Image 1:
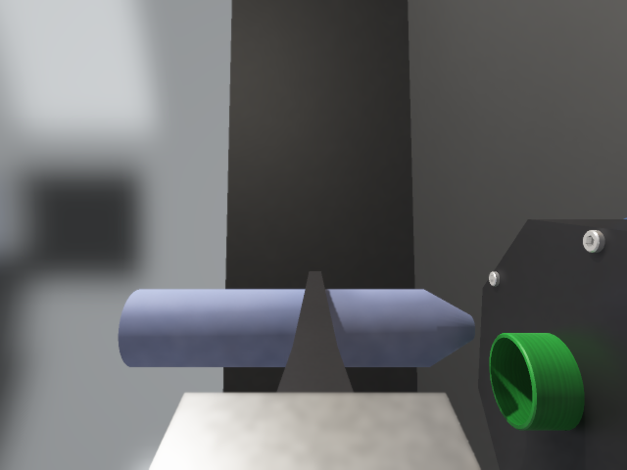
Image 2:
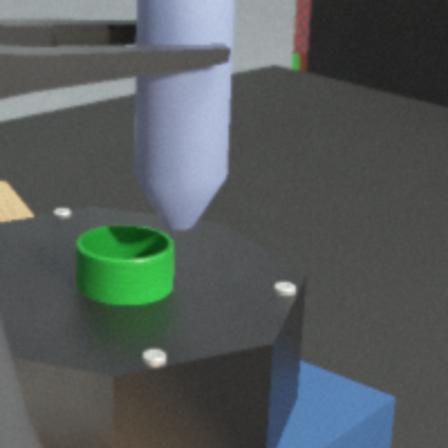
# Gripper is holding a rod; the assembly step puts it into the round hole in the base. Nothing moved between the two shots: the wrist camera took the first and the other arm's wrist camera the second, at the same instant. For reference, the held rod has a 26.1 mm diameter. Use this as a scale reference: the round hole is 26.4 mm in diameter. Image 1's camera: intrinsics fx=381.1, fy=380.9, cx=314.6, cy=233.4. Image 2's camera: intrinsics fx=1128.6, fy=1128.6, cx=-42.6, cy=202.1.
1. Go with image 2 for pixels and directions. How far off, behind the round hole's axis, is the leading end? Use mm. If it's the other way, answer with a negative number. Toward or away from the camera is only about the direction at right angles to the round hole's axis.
-7.1

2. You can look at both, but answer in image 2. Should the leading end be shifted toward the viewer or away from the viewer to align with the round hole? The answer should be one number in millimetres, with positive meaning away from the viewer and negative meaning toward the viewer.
7.1

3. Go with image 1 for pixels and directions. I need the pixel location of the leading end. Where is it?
[470, 327]

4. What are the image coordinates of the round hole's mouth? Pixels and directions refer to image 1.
[509, 379]

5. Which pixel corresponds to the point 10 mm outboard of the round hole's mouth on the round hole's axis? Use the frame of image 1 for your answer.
[478, 379]

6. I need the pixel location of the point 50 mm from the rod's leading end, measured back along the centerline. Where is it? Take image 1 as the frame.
[326, 327]

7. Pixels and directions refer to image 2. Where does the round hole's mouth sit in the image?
[124, 242]

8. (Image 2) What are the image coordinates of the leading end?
[178, 224]

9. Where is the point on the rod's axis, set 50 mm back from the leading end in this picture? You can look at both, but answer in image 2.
[183, 55]

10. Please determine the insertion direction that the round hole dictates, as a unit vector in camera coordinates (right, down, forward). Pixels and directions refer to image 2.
[0.04, 0.94, 0.35]

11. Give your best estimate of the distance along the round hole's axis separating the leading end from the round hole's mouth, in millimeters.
9.0 mm

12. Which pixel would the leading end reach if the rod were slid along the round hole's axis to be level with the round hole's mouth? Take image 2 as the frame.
[177, 252]

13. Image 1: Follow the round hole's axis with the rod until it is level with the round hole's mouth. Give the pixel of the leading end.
[496, 327]
